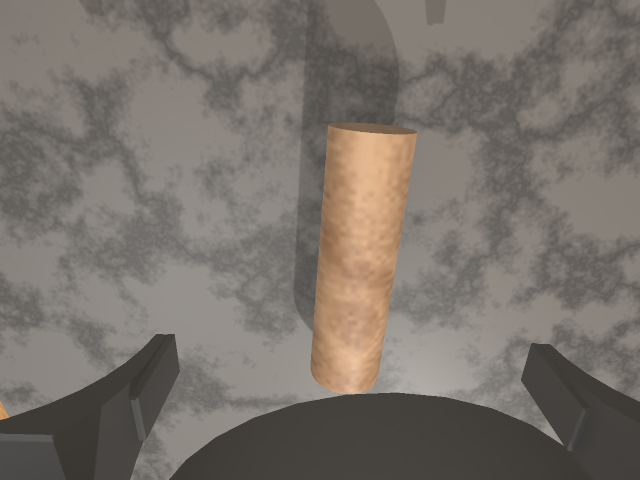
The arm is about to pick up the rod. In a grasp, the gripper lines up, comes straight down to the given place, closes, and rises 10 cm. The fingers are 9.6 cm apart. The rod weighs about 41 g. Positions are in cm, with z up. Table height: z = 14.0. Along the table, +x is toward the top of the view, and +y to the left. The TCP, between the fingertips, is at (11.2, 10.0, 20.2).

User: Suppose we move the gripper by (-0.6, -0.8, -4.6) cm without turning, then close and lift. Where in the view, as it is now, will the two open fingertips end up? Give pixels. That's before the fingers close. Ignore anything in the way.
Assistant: (241, 287) and (485, 293)

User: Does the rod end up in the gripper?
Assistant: Yes.
